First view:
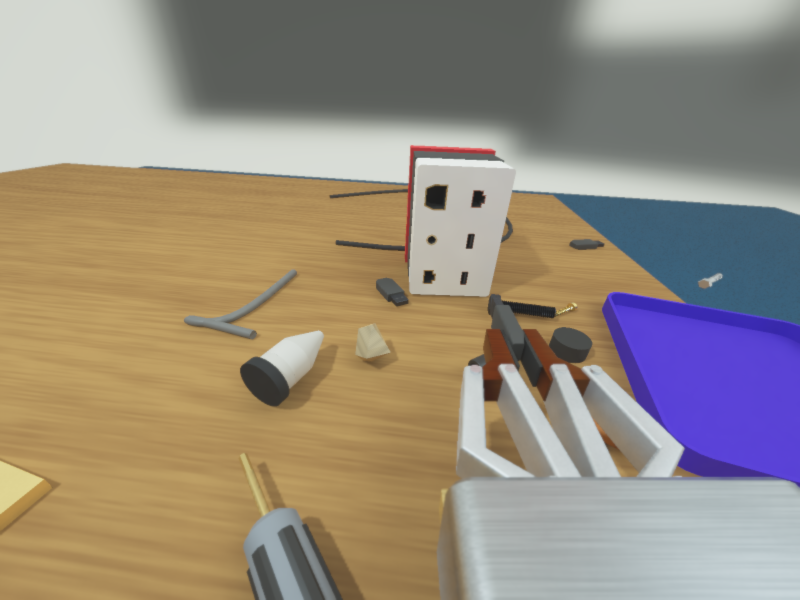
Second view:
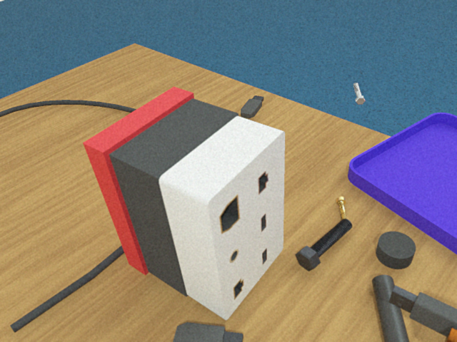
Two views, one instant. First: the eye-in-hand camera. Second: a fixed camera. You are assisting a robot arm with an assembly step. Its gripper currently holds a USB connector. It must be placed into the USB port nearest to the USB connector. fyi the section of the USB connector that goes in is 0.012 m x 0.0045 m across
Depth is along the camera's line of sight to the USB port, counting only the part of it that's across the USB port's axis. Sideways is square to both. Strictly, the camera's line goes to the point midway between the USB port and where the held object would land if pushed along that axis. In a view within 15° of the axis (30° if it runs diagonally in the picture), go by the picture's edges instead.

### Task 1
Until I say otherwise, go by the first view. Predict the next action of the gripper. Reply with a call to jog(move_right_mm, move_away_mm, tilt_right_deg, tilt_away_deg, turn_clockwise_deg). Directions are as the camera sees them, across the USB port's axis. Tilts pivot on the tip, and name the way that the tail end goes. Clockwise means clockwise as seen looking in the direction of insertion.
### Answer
jog(4.2, -7.4, 0, 0, 2)
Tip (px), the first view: [494, 305]
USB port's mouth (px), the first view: [470, 241]
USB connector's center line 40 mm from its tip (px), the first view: [514, 348]
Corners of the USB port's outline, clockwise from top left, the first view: [468, 233], [474, 234], [472, 248], [465, 248]
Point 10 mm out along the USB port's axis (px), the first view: [472, 246]
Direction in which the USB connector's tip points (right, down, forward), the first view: [0.00, -0.53, 0.85]
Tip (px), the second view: [391, 293]
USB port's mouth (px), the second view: [263, 222]
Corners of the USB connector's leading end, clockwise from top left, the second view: [395, 284], [391, 296], [388, 302], [392, 290]
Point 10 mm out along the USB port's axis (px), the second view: [276, 229]
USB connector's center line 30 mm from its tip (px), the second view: [450, 322]
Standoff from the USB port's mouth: 83.9 mm
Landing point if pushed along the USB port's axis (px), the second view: [264, 231]
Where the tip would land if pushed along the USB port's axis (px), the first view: [469, 251]
